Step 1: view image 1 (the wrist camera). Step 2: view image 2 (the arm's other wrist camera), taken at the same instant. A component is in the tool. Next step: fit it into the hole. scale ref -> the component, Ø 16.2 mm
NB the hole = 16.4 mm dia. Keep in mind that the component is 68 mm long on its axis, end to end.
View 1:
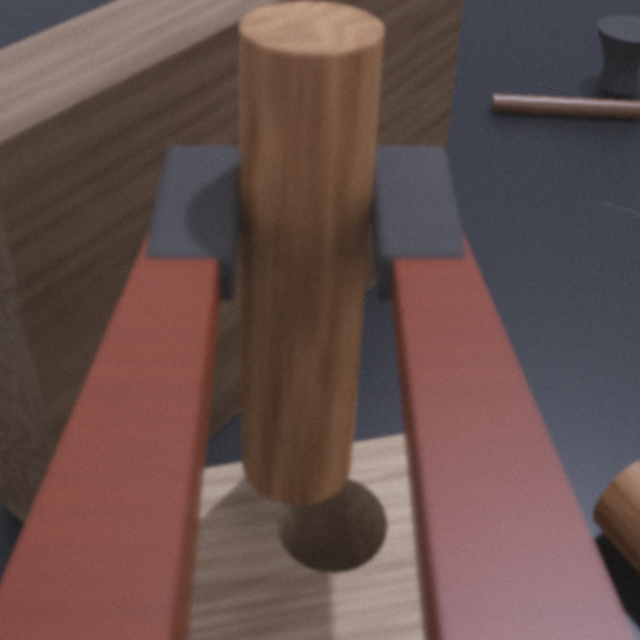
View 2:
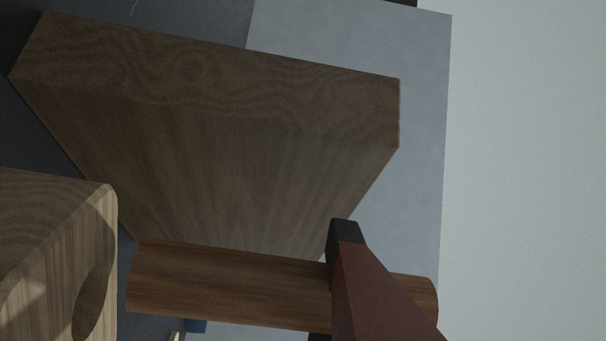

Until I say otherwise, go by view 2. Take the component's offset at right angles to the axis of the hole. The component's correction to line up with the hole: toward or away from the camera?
Toward

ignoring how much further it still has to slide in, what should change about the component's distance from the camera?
make it closer

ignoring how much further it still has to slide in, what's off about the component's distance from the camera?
it's too far

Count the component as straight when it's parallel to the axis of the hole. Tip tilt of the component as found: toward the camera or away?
As found, the tip is tilted 4° toward the camera.

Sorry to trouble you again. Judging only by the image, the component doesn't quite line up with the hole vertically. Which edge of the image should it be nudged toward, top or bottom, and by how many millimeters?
Bottom, 7.1 mm

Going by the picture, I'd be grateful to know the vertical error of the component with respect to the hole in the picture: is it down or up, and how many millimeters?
Up, 7.1 mm
